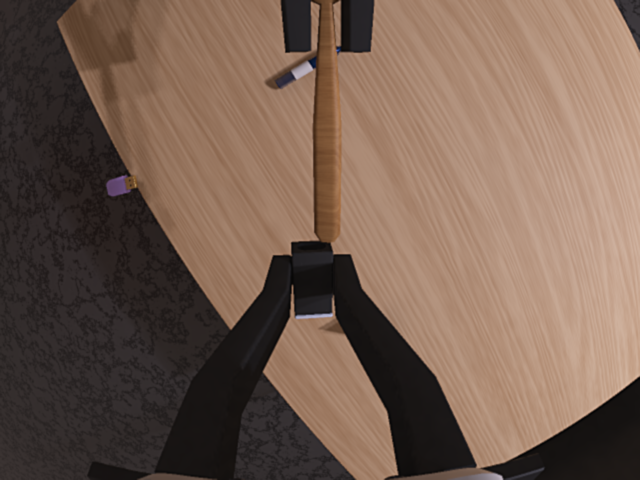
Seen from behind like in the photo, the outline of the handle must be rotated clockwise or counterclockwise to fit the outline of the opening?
counterclockwise

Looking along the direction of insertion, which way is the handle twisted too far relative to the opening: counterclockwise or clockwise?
clockwise

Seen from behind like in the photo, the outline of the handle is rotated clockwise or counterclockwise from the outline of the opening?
clockwise

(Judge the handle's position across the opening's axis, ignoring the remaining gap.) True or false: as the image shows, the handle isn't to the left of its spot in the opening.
True

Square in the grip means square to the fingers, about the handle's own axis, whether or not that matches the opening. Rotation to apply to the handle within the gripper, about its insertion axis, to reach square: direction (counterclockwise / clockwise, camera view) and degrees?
counterclockwise, 25°
